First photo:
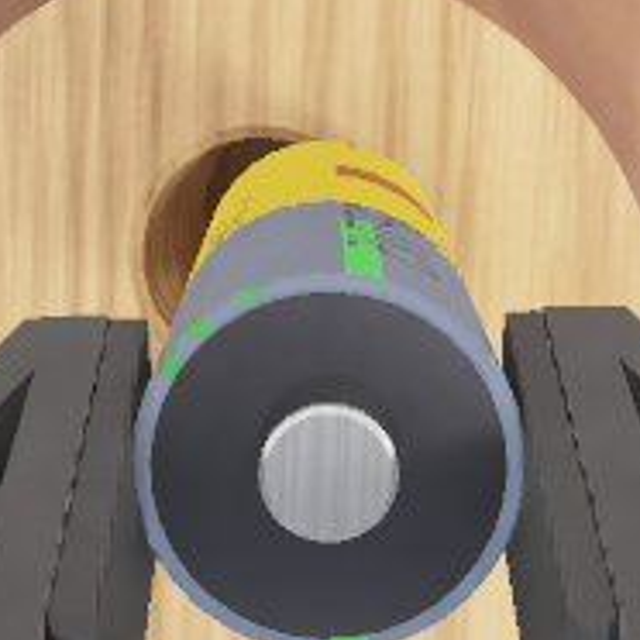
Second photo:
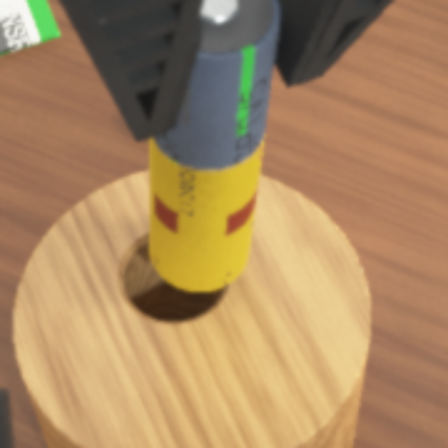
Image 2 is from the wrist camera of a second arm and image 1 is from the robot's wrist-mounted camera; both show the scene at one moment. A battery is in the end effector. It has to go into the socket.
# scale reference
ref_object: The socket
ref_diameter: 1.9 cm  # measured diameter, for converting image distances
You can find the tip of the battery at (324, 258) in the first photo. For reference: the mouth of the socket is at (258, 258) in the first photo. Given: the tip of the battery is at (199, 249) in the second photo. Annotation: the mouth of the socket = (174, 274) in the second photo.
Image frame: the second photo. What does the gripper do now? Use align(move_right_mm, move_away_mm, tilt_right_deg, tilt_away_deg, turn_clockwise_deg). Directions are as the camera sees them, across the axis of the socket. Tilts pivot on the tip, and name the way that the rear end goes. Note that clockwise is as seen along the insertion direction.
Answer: align(-5.0, -2.4, -4, 0, 0)
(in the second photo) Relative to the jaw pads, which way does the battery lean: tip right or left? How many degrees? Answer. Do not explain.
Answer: 0°
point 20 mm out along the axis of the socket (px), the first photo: (230, 292)
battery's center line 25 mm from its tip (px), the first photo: (325, 315)
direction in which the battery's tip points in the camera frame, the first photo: [0.00, -0.19, 0.98]
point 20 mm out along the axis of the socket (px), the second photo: (167, 215)
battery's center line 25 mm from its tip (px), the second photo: (204, 170)
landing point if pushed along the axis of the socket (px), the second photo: (200, 261)
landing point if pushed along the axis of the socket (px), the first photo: (328, 252)
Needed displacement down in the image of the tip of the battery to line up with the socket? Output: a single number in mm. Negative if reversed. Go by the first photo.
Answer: +1
